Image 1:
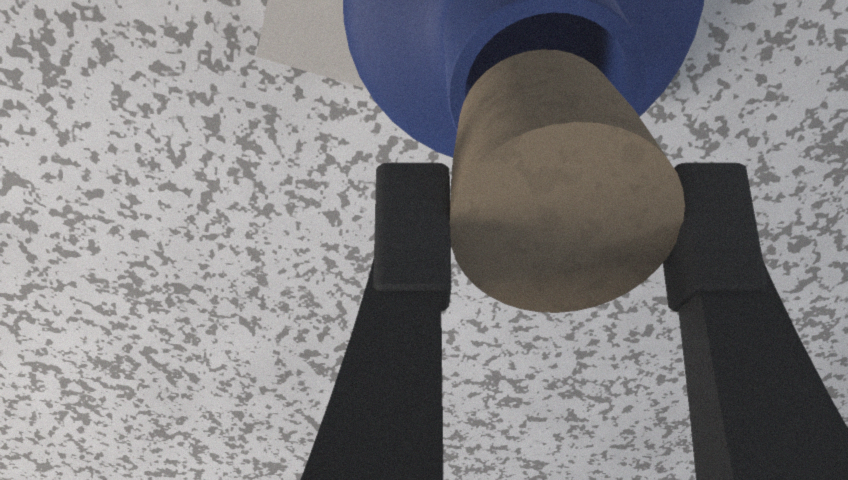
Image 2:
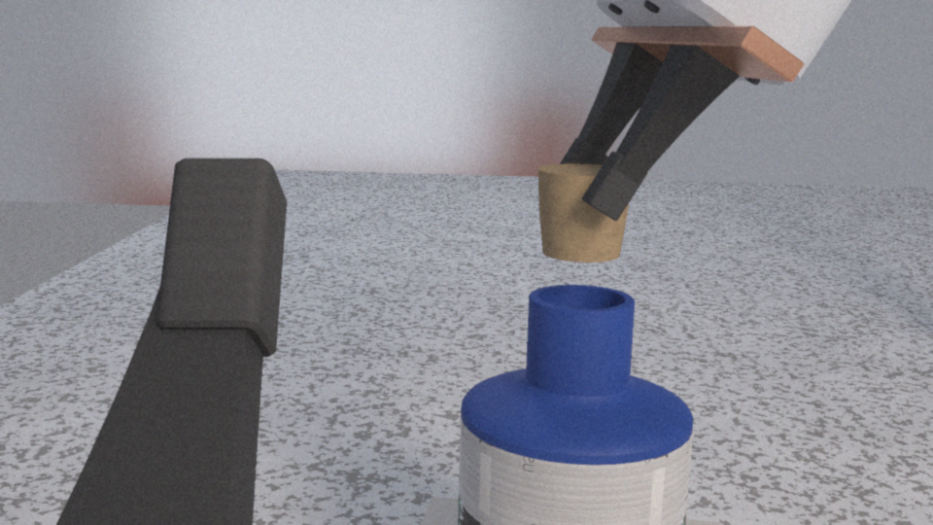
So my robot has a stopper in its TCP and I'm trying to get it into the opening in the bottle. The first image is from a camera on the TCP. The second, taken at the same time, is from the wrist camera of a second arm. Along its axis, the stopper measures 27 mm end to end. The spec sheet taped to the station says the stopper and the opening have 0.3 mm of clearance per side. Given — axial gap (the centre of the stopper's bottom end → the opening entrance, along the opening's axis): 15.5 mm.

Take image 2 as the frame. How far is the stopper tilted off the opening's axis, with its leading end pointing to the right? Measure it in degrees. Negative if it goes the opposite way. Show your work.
Leading end at [581, 253]
20 mm back along its center line: [583, 192]
If it were straight, that would be at [584, 192]
The difference has a component of 0.2 px to the left
At about 3.16 px/mm, that's 0.2 / 3.16 = 0.1 mm
Its back end leans asin(0.1 / 20) = 0° that way
So: 0
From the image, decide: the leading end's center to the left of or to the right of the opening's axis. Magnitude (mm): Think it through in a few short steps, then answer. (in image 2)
Leading end at [581, 253], opening at [581, 297]
Gap along the axis ≈ 15.5 mm
Pushed straight in, it lands at [578, 300]
Its miss has a component of 2.8 px to the left
Scale that way ≈ 3.07 px/mm
Offset = 2.8 / 3.07 = 0.9 mm
So: left, 0.9 mm
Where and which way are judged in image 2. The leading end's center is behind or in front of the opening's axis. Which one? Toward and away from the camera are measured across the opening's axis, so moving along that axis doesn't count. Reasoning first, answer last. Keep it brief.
Image 2: leading end at [581, 253], opening at [581, 297]
Image 1: leading end at [537, 124], opening at [547, 93]
Let g be the gap along the axis, d the offset away from image 2's camera, and s the offset to the right in image 2
s ≈ -0.9 mm
In image 2 it looks 13.9 mm out along the axis: 0.97 g + 0.25 d = 13.9
In image 1 it looks -2.8 mm across the axis (right is positive): 0.79 d - 0.61 s = -2.8
Solving: g = 15.4 mm, d = -4.2 mm
So: in front
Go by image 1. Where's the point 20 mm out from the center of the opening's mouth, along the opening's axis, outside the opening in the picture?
[564, 150]
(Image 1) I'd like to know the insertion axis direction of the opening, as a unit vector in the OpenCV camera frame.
[0.00, -0.60, 0.80]
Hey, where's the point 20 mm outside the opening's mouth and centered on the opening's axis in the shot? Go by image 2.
[584, 237]
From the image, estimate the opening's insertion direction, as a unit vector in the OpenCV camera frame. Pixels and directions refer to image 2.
[-0.02, 0.97, 0.22]
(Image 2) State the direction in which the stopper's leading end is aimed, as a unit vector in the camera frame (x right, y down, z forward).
[-0.02, 0.98, 0.22]
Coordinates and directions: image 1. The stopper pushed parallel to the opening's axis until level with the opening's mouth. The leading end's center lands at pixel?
[526, 82]
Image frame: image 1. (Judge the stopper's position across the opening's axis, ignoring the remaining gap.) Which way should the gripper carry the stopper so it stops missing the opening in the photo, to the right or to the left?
It should carry it to the right.
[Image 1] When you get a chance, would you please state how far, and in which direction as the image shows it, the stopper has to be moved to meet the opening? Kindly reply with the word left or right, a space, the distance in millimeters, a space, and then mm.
right 2.8 mm
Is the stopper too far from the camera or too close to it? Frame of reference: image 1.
Too close to the camera, by 3.2 mm.
